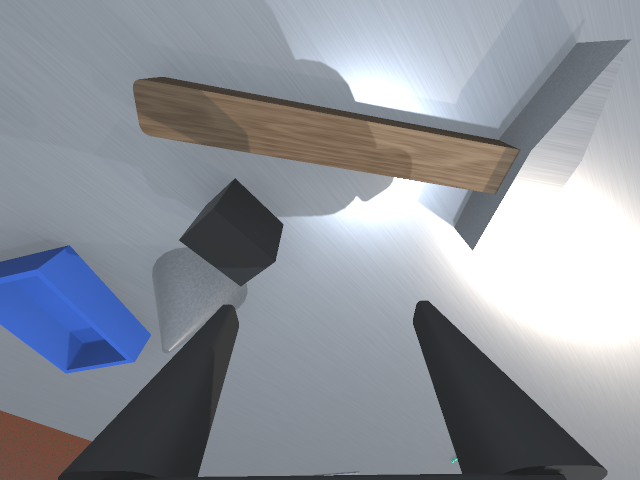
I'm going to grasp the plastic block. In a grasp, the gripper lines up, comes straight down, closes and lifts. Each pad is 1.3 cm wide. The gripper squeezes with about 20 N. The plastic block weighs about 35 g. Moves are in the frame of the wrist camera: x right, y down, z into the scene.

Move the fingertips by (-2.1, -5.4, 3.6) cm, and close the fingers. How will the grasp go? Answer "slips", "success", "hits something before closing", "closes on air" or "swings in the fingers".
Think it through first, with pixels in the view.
Open fingertips: (218, 193) and (350, 190)
Their height above the table: 1.5 cm
Way in: a finger hits the plastic block at (203, 224).
Answer: hits something before closing

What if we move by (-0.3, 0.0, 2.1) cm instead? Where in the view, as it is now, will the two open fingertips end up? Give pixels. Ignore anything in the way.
(243, 302) and (391, 299)

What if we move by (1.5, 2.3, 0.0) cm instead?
(276, 373) and (454, 370)

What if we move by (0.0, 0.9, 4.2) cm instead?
(259, 311) and (387, 308)

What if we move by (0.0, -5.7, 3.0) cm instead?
(255, 184) and (393, 181)

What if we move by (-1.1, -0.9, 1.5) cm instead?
(222, 284) and (378, 281)

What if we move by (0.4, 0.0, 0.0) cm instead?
(246, 315) and (423, 311)

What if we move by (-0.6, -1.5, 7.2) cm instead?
(261, 262) and (367, 260)

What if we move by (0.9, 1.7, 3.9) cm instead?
(275, 328) and (405, 325)
